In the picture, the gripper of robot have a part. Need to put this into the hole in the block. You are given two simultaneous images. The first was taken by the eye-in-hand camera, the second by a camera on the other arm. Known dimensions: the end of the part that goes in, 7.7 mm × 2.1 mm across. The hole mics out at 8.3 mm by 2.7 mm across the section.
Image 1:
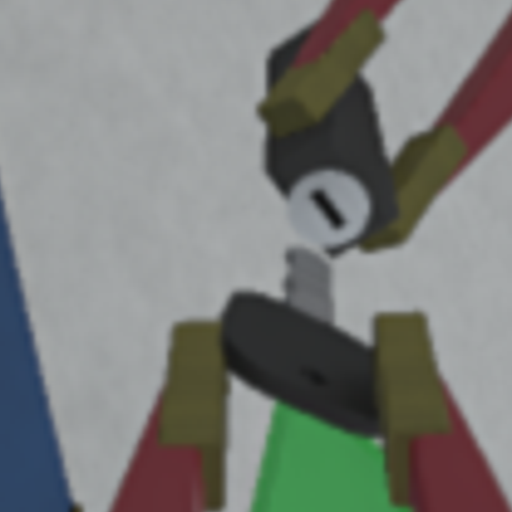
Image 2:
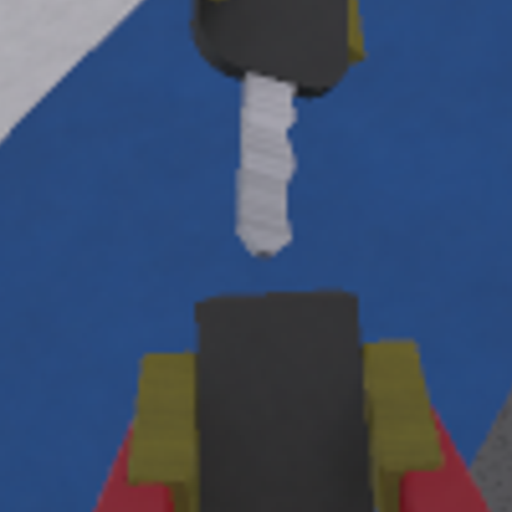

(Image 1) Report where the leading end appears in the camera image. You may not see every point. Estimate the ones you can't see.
(306, 255)
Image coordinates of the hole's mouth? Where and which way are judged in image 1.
(328, 209)
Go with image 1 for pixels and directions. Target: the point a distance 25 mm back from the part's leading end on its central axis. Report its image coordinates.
(307, 314)
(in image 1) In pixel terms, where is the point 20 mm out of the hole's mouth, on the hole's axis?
(332, 257)
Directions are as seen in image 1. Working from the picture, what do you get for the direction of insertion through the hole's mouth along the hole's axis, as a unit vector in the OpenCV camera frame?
[-0.02, -0.43, 0.90]
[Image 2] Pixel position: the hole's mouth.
(269, 317)
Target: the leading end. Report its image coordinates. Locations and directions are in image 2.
(264, 255)
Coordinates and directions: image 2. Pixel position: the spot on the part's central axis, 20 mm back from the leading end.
(268, 132)
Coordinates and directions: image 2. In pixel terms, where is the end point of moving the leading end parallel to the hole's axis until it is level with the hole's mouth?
(268, 333)
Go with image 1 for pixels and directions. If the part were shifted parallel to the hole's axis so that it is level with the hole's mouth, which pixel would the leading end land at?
(305, 225)
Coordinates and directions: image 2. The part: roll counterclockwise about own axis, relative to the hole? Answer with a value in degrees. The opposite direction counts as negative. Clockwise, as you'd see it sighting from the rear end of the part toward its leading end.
27.6
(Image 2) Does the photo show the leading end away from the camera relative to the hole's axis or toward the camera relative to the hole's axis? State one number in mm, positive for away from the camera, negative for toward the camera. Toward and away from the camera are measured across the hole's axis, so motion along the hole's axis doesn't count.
4.9
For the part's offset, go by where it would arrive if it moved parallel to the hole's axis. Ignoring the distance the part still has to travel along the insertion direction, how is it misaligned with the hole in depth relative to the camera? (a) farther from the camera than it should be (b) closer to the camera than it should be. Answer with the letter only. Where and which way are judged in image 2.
a
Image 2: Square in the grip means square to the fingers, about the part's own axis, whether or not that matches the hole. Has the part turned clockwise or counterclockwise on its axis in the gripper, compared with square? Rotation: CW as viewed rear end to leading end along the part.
clockwise
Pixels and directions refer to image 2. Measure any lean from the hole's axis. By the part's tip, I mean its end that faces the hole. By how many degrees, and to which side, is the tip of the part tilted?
4.1° to the left
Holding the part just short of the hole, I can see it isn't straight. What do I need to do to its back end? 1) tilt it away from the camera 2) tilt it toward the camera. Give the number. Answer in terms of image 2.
1
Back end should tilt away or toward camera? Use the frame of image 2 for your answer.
away
